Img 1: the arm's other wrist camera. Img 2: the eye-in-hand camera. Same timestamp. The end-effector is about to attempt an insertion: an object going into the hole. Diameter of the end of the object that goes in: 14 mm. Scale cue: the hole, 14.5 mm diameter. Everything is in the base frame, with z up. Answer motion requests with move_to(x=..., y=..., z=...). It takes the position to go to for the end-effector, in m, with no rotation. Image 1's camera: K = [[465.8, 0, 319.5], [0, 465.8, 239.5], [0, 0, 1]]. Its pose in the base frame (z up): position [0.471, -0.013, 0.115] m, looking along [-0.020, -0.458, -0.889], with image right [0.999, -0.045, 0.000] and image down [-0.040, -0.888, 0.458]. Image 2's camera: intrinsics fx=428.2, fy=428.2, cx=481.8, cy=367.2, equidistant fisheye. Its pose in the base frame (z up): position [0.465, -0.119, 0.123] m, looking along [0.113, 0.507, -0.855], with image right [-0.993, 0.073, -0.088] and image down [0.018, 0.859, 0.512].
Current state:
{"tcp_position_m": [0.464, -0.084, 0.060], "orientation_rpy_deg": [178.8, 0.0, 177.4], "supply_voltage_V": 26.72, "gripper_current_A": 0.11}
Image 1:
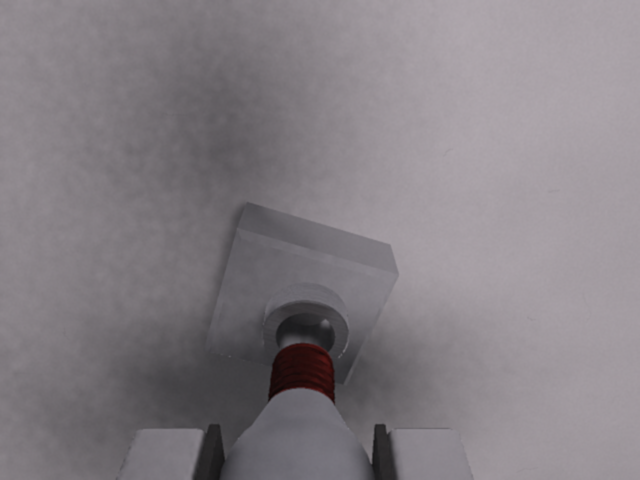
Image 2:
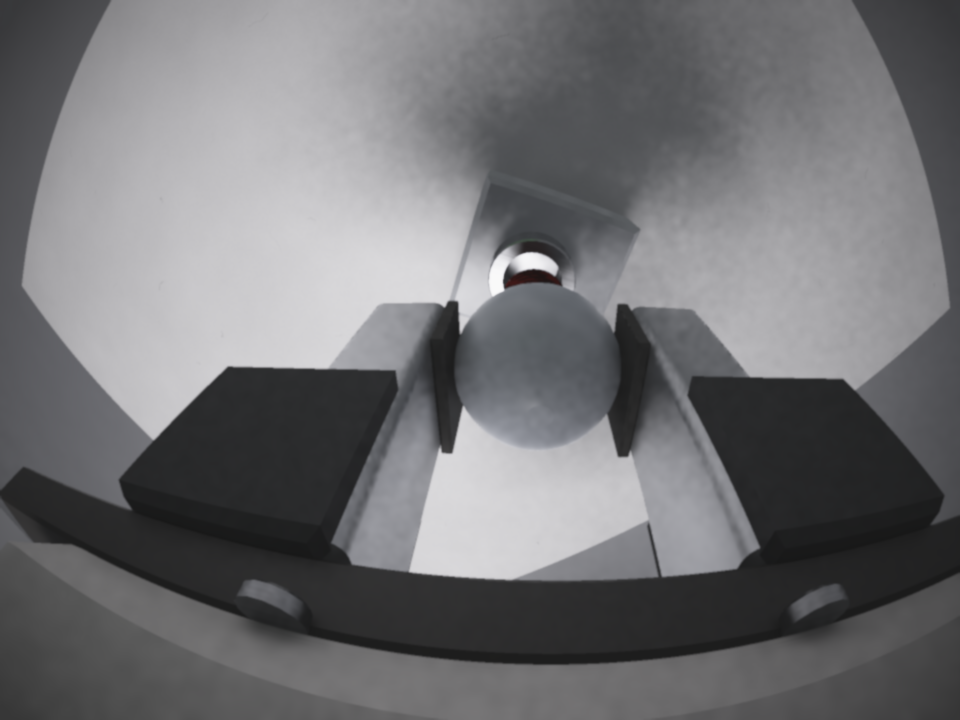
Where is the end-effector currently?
[0.464, -0.084, 0.060]
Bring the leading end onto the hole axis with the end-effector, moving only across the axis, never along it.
move_to(x=0.464, y=-0.084, z=0.060)
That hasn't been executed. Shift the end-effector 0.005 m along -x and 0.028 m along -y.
move_to(x=0.459, y=-0.112, z=0.060)
